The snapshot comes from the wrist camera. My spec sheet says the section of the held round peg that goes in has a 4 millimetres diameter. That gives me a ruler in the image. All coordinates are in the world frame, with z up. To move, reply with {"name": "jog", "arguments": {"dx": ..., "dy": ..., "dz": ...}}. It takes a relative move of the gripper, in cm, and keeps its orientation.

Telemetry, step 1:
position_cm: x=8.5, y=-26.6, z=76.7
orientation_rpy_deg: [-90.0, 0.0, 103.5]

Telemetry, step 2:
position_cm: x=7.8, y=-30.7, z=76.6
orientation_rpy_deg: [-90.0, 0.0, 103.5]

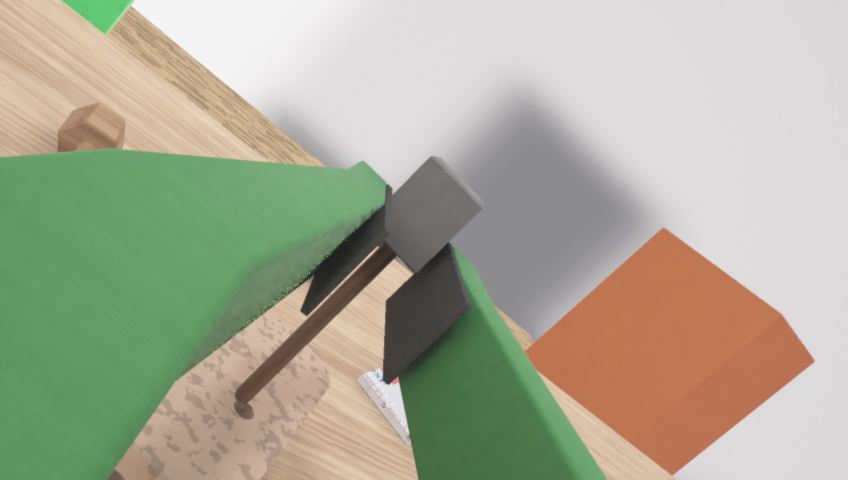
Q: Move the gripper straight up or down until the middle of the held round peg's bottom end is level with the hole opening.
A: {"name": "jog", "arguments": {"dx": 0.0, "dy": 0.0, "dz": -0.1}}
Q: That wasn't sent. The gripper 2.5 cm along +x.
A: {"name": "jog", "arguments": {"dx": 2.5, "dy": 0.0, "dz": 0.0}}
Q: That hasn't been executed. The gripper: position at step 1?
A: x=8.5, y=-26.6, z=76.7
